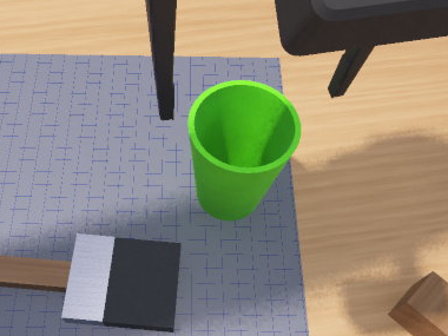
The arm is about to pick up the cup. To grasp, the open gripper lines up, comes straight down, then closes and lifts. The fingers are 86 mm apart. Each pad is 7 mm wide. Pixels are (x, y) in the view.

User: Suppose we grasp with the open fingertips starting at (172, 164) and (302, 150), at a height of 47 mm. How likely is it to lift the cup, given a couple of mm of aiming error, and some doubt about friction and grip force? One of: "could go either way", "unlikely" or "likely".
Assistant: likely
